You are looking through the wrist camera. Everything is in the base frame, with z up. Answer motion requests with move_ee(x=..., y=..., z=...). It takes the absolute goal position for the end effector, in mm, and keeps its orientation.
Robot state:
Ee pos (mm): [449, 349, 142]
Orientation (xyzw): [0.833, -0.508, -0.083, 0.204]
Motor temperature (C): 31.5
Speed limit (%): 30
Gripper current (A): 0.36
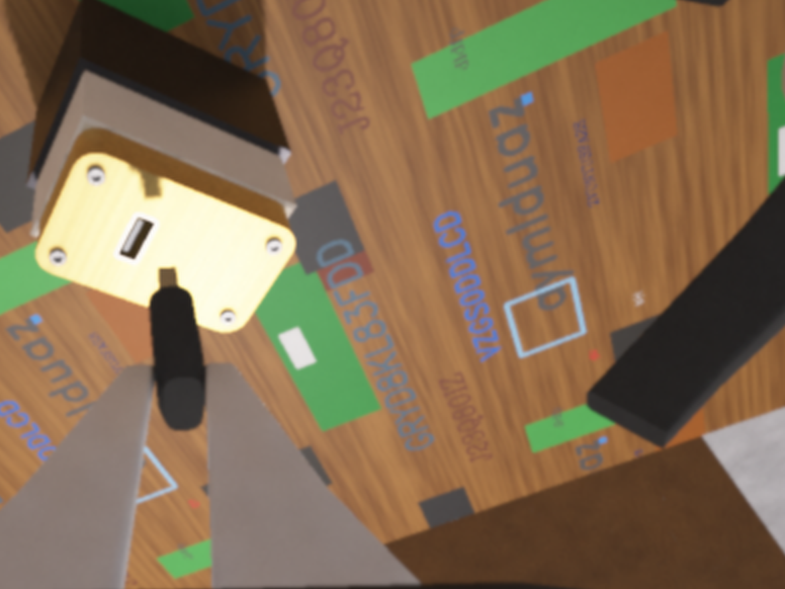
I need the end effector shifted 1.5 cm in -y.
move_ee(x=449, y=334, z=142)
